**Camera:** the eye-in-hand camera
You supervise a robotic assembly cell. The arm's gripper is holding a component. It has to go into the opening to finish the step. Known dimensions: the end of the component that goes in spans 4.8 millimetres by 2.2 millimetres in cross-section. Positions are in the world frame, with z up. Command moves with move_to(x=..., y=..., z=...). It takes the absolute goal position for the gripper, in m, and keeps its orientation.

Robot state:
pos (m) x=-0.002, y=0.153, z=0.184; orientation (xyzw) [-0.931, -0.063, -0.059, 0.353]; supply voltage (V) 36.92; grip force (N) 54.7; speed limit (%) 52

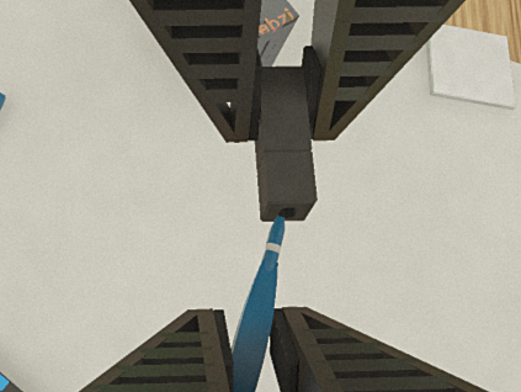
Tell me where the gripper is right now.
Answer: x=-0.002, y=0.153, z=0.184
